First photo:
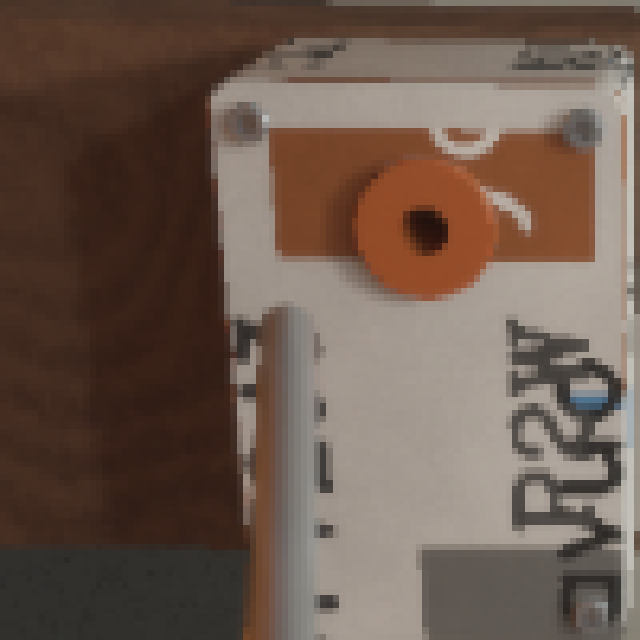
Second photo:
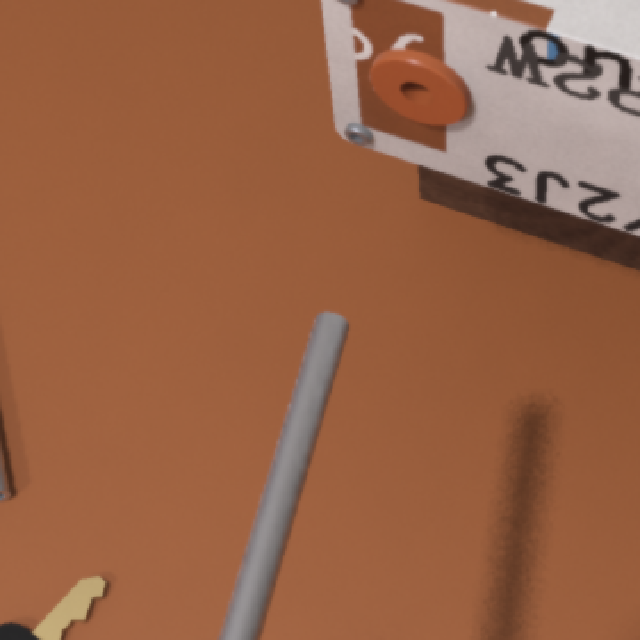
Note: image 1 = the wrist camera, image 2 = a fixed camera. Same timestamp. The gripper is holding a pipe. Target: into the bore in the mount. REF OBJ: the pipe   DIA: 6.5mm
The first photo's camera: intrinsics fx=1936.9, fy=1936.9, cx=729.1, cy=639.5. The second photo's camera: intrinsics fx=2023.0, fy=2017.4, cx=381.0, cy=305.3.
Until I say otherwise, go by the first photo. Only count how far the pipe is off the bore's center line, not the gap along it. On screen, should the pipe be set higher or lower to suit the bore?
higher
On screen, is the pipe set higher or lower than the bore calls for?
lower
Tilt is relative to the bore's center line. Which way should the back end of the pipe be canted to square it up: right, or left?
It should be canted left.
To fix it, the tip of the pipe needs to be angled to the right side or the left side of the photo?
It needs to be angled to the right side.
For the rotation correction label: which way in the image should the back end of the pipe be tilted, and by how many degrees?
Left, 9°
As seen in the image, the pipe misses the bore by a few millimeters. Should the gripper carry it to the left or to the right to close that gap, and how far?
To the right, 10 mm
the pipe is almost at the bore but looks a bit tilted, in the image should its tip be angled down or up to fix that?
its tip should be angled down.
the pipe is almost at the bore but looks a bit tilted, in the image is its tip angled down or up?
its tip is angled up.
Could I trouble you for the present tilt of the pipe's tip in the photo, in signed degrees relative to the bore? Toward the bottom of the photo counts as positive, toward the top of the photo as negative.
-11°
